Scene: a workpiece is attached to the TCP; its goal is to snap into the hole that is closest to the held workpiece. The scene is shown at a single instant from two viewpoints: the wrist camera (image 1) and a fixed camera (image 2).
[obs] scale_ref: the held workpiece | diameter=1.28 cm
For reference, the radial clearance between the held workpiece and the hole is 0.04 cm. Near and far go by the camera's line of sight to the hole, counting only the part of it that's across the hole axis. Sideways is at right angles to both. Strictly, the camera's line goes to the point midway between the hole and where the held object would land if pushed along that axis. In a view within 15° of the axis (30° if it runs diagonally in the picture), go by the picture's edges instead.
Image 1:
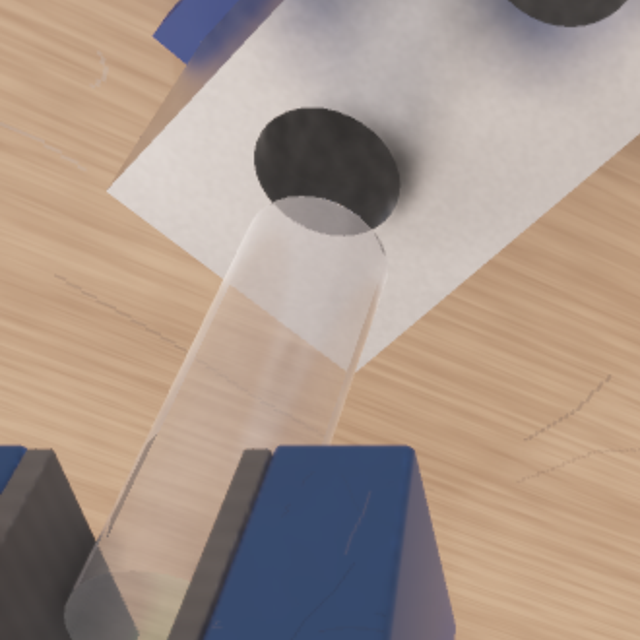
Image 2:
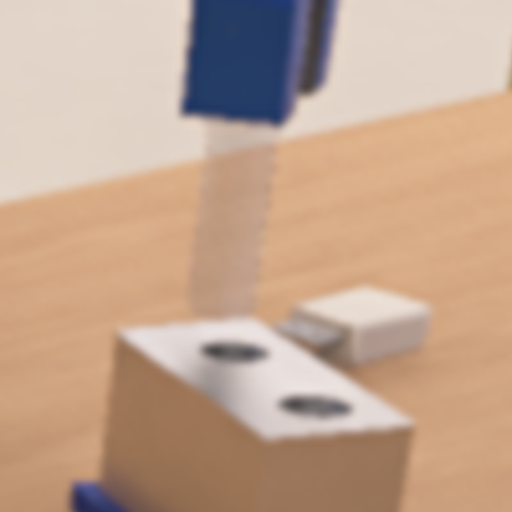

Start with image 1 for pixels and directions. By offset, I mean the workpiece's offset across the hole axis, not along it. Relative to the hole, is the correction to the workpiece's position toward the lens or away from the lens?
Toward the lens
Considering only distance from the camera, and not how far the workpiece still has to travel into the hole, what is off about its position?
It is too far from the camera
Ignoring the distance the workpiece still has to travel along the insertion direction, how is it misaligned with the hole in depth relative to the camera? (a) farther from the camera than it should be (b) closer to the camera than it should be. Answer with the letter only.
a
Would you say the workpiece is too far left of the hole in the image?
No
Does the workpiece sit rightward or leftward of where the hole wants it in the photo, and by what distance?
Rightward, 2.0 mm
